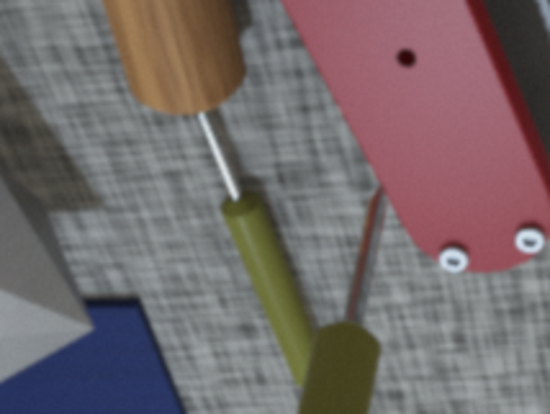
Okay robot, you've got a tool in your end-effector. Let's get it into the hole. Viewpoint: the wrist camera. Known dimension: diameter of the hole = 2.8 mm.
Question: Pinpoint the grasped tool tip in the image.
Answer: [382, 184]
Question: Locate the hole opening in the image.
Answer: [406, 58]
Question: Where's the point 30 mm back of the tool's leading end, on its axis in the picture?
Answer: [340, 377]
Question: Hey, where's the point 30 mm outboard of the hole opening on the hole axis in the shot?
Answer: [379, 199]
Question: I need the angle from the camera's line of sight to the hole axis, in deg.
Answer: 34 degrees
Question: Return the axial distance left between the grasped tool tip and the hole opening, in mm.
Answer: 27.0 mm
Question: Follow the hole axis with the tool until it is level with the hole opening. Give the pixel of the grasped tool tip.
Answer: [406, 58]
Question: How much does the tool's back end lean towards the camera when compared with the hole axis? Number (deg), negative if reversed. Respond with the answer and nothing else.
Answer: -8
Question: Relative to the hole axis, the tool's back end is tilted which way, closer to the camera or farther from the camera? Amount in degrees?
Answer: farther, 8 degrees
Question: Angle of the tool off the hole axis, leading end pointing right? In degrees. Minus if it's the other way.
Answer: 1
